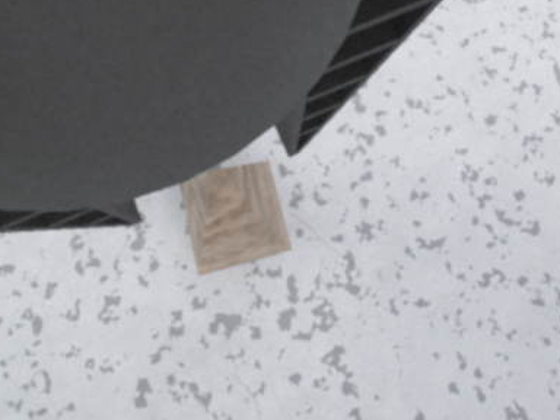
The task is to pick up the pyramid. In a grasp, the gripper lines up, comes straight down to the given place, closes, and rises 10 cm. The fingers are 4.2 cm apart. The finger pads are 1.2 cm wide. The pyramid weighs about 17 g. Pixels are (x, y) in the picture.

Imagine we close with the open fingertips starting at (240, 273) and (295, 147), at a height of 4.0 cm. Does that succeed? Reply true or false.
false
